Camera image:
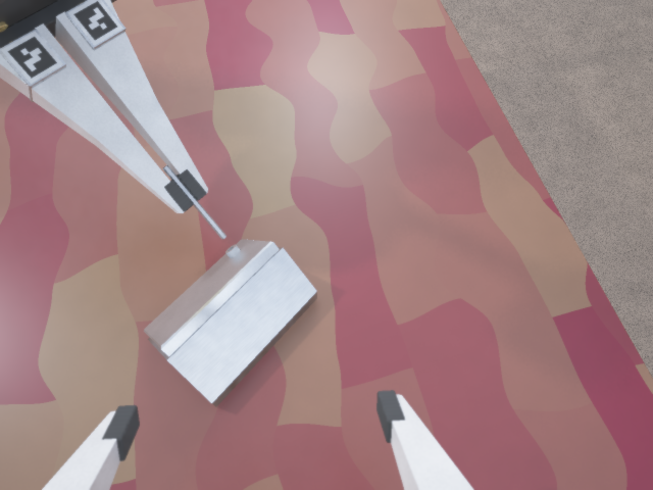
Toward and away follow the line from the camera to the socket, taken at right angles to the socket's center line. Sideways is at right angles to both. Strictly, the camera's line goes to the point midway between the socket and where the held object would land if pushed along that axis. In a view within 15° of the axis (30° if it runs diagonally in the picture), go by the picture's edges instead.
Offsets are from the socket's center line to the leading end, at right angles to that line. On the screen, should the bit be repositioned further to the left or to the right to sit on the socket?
It should be repositioned further to the left.
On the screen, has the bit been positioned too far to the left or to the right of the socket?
It has been positioned too far to the right.
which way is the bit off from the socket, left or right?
right
